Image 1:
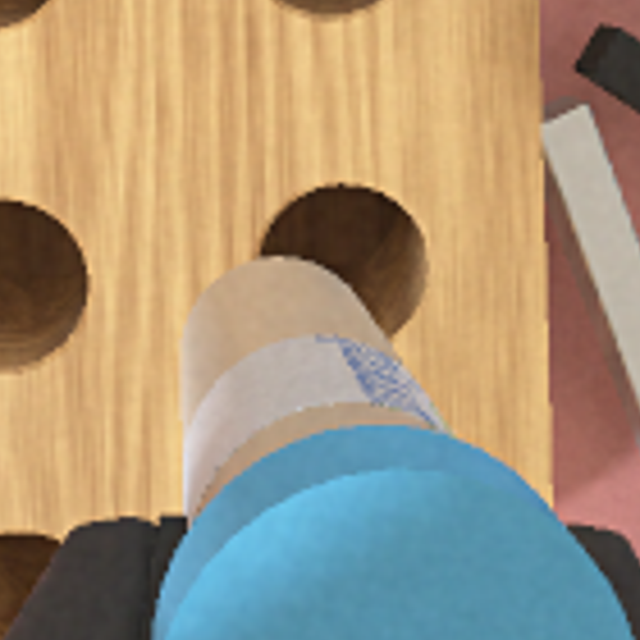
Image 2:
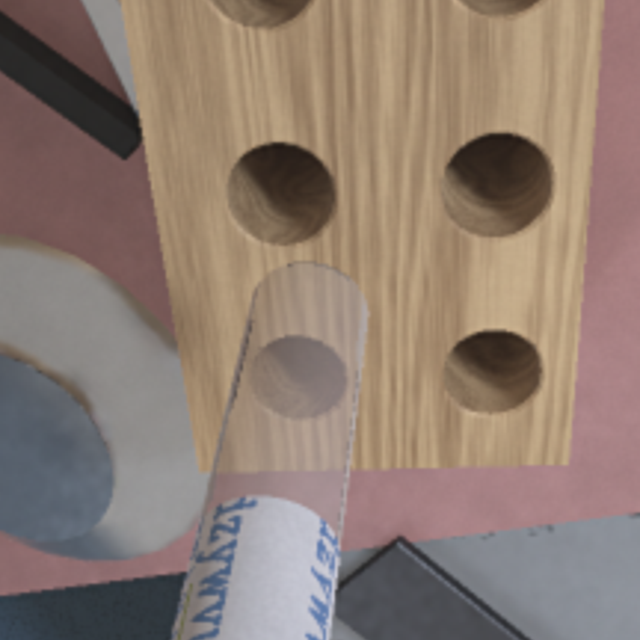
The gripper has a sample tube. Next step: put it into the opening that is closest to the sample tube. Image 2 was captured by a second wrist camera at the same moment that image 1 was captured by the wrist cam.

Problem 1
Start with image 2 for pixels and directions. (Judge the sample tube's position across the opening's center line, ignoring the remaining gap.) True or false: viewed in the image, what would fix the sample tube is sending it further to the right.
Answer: False
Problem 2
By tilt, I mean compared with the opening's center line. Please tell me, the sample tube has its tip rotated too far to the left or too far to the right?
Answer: Too far to the right.
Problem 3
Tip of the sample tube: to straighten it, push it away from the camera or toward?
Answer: Away
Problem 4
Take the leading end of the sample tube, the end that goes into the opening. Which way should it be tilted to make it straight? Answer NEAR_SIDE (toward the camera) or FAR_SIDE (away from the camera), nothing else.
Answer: FAR_SIDE
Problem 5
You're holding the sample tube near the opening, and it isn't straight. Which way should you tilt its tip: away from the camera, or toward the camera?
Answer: away
